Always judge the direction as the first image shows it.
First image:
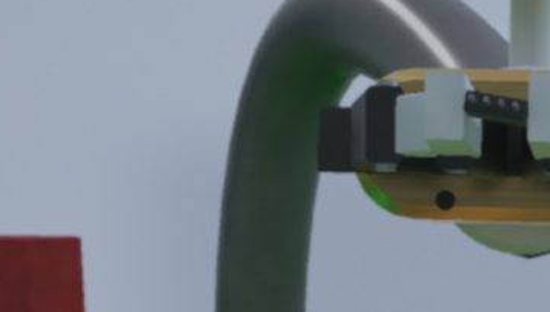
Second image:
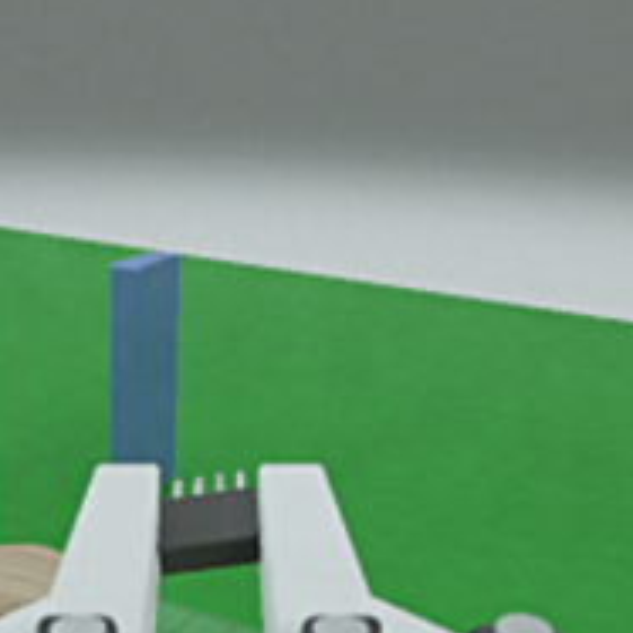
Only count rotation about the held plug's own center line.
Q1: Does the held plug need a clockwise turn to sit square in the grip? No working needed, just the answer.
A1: No
